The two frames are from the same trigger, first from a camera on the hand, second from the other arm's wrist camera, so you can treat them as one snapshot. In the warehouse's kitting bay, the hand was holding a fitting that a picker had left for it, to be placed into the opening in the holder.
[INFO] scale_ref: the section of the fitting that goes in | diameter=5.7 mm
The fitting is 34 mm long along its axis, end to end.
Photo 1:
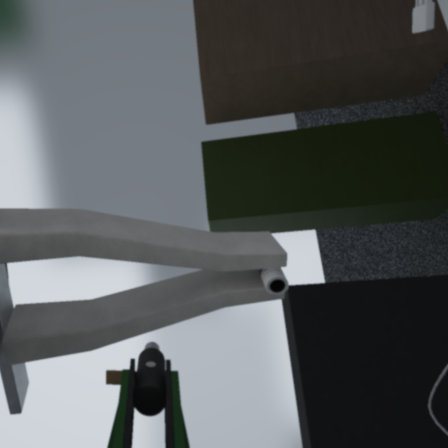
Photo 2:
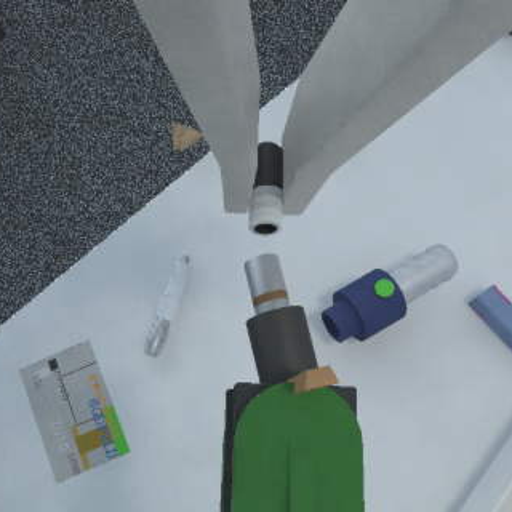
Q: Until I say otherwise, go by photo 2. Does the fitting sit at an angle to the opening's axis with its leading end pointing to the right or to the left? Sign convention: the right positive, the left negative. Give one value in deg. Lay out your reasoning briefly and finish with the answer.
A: Leading end at [260, 260]
20 mm back along its center line: [290, 381]
If it were straight, that would be at [259, 384]
The difference has a component of 31.2 px to the right
At about 6.46 px/mm, that's 31.2 / 6.46 = 4.8 mm
Its tail end leans asin(4.8 / 20) = 14° that way, so its leading end points to the left
Answer: -14
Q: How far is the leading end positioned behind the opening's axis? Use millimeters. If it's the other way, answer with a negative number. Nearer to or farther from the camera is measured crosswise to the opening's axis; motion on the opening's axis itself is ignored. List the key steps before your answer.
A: Photo 2: leading end at [260, 260], opening at [265, 229]
Photo 1: leading end at [152, 348], opening at [277, 285]
Let g be the gap along the axis, d the offset away from photo 2's camera, and s the offset to the right in photo 2
s ≈ -0.9 mm
In photo 2 it looks 4.8 mm out along the axis: 0.9 g + 0.43 d = 4.8
In photo 1 it looks -50.0 mm across the axis (right is positive): 0.95 d + 0.3 s = -50.0
Solving: g = 30.3 mm, d = -52.3 mm
Answer: -52.3
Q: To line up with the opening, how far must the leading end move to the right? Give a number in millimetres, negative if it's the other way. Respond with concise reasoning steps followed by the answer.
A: Leading end at [260, 260], opening at [265, 229]
Gap along the axis ≈ 30.1 mm
Pushed straight in, it lands at [263, 88]
Its miss has a component of 3.9 px to the left
Scale that way ≈ 4.5 px/mm
Offset = 3.9 / 4.5 = 0.9 mm
Answer: 0.9
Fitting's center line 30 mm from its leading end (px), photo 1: [149, 393]
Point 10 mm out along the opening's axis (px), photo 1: [283, 299]
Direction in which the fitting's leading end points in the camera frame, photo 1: [0.05, -0.14, 0.99]
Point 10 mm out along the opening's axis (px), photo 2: [265, 263]
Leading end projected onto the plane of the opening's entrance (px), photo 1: [154, 302]
